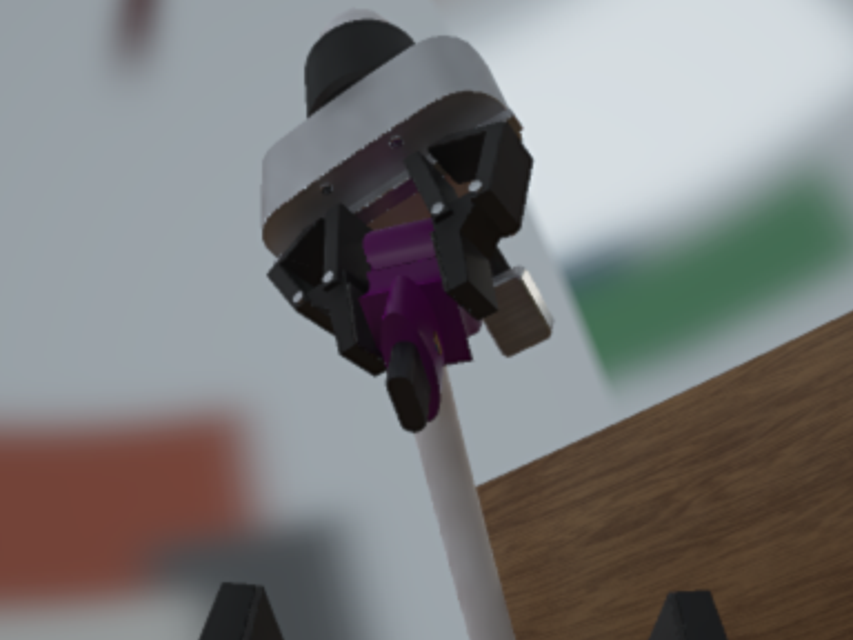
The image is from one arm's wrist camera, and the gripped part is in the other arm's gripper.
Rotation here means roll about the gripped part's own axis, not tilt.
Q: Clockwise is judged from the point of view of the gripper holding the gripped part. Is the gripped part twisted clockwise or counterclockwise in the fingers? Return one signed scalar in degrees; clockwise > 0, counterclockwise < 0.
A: -20
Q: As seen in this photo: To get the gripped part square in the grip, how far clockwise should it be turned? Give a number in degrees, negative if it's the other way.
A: -20
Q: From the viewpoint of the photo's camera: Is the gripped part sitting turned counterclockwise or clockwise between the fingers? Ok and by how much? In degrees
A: Clockwise, 20 deg
